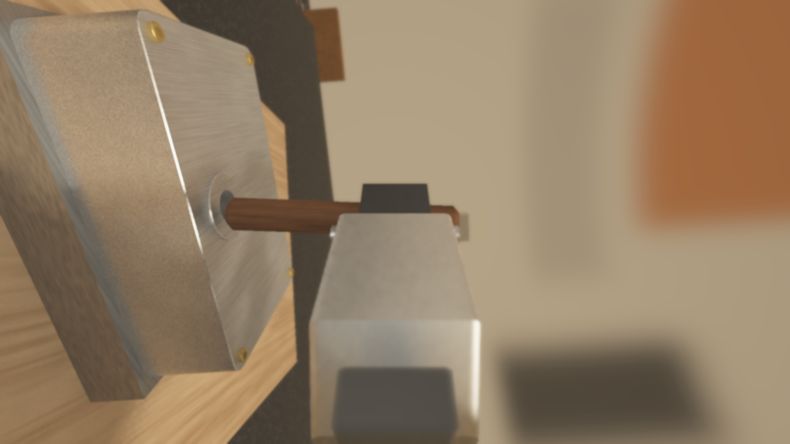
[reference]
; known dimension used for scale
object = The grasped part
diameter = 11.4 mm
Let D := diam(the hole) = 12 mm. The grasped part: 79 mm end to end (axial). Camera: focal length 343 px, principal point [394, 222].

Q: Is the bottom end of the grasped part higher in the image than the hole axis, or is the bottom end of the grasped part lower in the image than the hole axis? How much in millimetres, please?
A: 2.7 mm lower
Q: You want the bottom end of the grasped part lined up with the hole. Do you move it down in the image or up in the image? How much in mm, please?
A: 2.7 mm up
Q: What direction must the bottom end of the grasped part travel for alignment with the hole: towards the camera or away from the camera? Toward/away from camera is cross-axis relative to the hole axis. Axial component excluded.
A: away
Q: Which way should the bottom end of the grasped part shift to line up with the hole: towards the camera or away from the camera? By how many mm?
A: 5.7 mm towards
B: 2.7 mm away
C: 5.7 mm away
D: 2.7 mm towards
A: C
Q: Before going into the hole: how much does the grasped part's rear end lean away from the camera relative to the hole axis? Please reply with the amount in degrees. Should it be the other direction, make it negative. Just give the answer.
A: +3
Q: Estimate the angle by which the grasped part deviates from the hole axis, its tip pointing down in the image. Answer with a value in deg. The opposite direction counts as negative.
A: -6
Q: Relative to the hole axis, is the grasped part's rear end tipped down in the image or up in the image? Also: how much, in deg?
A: 6 degrees down
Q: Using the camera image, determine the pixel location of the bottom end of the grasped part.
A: [229, 213]
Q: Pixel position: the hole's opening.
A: [228, 206]
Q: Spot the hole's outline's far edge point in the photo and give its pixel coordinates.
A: [236, 205]
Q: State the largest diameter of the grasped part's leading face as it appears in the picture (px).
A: 23
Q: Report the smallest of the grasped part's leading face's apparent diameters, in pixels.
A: 10
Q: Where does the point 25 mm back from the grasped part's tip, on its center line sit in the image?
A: [302, 216]
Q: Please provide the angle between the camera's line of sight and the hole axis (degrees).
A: 64
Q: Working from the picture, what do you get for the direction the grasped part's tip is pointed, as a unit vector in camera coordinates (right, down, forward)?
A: [-1.00, -0.04, -0.04]
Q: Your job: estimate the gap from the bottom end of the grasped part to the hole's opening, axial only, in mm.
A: 3.0
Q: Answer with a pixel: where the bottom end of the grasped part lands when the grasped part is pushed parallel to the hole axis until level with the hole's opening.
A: [221, 214]
